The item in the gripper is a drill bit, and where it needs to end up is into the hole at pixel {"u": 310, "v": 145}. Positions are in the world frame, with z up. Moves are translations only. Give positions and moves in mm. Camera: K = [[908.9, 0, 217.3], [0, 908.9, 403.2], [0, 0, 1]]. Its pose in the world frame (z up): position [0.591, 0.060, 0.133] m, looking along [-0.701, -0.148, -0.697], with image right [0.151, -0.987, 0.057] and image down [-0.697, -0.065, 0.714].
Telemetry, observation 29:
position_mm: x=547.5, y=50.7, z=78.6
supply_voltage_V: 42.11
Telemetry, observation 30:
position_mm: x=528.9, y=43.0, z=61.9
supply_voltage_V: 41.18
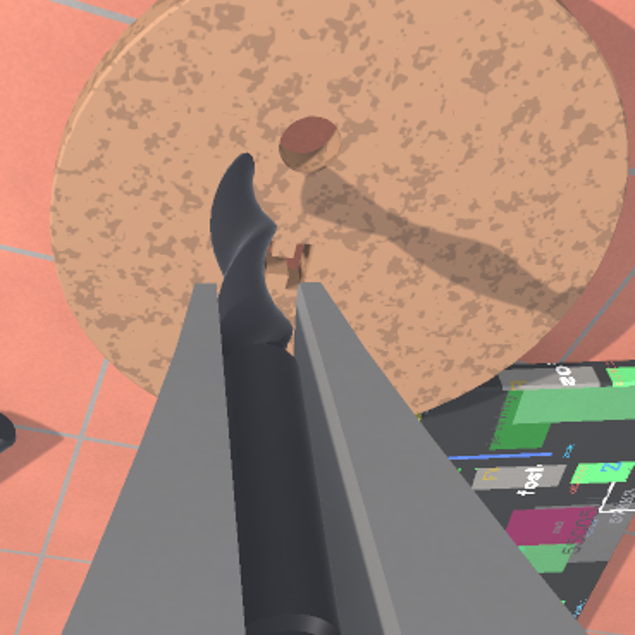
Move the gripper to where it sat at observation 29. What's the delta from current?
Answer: x=18.6, y=7.7, z=16.7
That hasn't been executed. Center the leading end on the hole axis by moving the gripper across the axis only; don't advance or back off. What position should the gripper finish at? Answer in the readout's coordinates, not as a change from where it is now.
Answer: x=530.5, y=32.4, z=61.9
